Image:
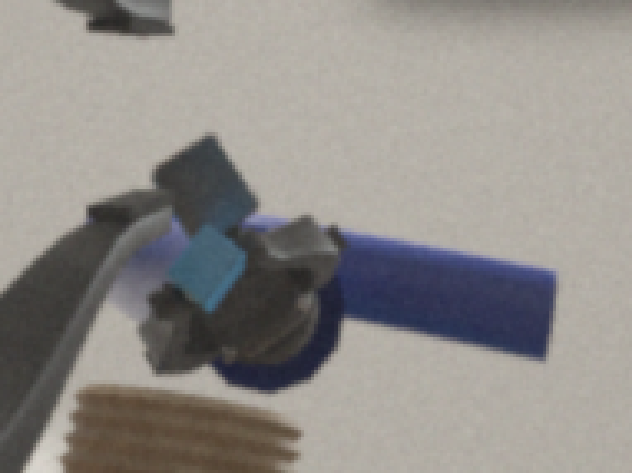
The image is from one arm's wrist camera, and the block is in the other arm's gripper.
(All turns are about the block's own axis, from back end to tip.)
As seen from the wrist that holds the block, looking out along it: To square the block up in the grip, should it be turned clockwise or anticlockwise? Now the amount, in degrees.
19° anticlockwise
